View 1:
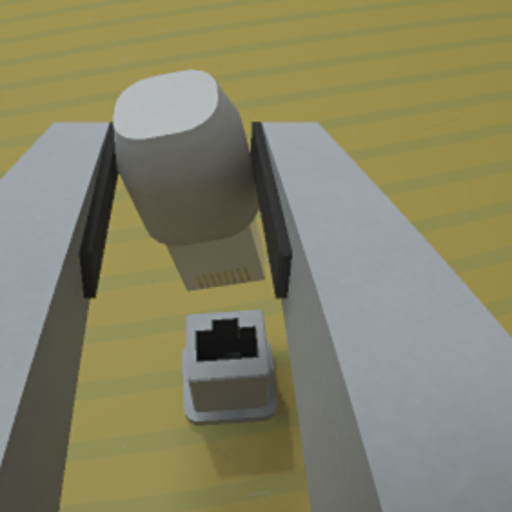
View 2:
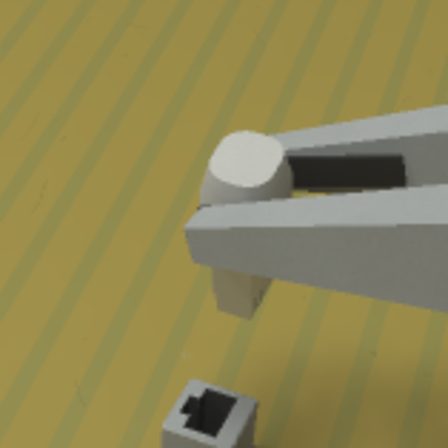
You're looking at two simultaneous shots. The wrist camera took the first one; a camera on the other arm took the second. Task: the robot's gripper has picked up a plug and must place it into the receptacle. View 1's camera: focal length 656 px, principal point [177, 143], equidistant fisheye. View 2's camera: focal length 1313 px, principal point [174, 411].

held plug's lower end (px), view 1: [225, 268]
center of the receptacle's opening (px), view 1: [226, 344]
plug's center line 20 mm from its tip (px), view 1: [193, 179]
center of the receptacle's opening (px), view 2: [210, 412]
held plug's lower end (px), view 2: [246, 292]
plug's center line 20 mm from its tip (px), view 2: [246, 215]
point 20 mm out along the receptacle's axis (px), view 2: [217, 339]
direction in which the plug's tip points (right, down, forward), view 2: [0.04, 0.58, 0.82]
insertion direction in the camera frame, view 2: [-0.04, 0.69, 0.72]
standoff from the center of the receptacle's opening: 32.7 mm
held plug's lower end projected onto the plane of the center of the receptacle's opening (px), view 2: [233, 417]
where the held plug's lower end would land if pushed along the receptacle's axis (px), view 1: [231, 364]
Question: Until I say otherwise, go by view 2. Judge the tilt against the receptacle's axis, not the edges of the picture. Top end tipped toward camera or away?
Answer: toward
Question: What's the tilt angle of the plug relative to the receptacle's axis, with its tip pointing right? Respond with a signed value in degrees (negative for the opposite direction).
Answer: 4
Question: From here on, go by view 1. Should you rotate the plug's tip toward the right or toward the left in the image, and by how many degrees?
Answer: Toward the left, 10°
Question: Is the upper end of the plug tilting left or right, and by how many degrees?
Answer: Left, 10 degrees
